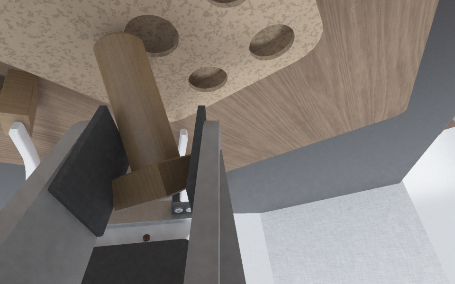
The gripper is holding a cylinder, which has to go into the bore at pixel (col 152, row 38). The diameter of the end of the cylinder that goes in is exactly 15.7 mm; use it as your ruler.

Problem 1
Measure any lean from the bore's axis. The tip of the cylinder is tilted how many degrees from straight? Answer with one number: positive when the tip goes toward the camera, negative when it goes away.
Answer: +14°
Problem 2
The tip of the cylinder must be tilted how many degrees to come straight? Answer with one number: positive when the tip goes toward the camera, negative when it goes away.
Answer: -14°
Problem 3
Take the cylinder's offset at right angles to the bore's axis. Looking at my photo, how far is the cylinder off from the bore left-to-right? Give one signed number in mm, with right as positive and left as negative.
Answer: -11 mm
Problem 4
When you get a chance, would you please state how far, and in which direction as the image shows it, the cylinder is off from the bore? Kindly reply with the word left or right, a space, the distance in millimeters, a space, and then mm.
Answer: left 11 mm
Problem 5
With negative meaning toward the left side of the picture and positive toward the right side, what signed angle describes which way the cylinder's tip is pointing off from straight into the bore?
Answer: -15°
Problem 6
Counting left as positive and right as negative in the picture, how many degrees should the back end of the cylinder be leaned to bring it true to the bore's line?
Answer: 15°
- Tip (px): (117, 43)
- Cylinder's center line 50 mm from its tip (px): (163, 185)
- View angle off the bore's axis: 43°
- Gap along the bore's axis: 2 mm
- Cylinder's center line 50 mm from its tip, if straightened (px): (114, 191)
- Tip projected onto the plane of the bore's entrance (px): (118, 38)
